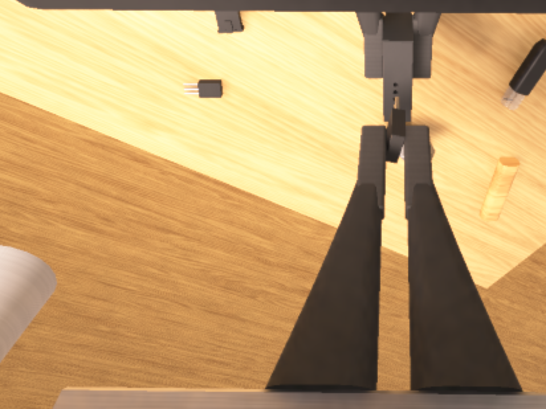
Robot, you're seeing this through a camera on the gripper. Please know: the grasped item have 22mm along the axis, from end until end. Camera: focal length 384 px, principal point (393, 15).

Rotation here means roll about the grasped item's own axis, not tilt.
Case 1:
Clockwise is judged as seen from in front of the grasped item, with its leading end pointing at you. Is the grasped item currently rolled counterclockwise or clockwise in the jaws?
counterclockwise
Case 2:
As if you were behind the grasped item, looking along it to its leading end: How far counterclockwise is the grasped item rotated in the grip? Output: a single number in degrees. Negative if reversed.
-13
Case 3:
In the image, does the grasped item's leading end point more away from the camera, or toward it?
away
